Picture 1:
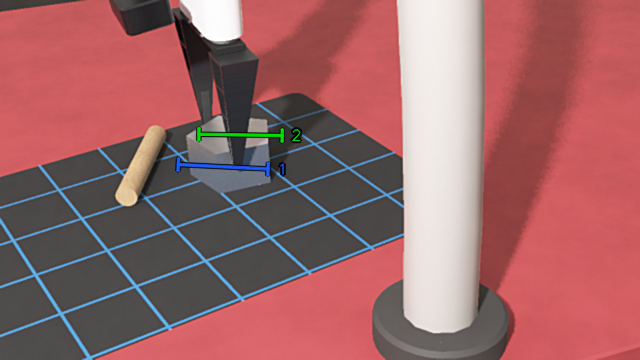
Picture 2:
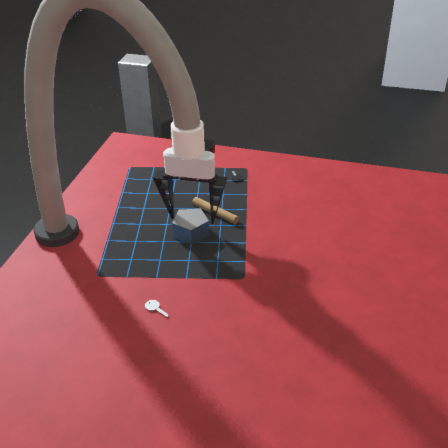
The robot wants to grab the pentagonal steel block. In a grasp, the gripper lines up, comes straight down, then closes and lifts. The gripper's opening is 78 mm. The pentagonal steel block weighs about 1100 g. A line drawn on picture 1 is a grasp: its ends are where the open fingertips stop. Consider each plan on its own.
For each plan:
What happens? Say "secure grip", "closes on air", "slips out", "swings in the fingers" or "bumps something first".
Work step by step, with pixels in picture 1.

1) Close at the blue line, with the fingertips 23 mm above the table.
Open fingertips: (178, 164) and (268, 169)
Way in: clear.
The fingers overlap it by 15 mm from their tips.
They meet a corner or a slope.
That's too steep for friction to hold.
Answer: slips out

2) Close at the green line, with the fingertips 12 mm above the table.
Open fingertips: (198, 134) and (282, 135)
Way in: clear.
Between the pads: nothing. They close 10 mm to the side of it.
Answer: closes on air
